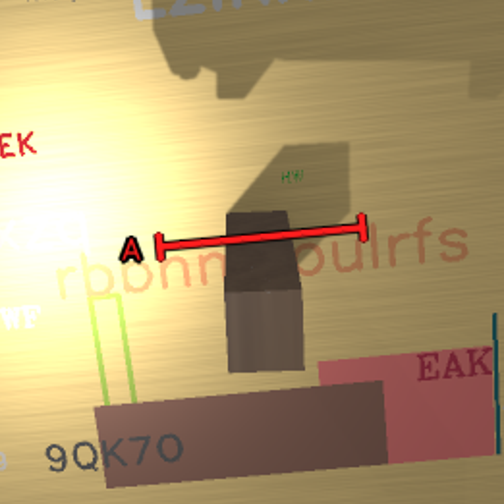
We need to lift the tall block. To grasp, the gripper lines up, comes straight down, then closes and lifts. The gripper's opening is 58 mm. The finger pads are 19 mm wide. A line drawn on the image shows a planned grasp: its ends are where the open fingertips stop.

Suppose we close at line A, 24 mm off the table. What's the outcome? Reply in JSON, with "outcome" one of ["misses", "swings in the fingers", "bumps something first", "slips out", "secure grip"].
{"outcome": "secure grip"}
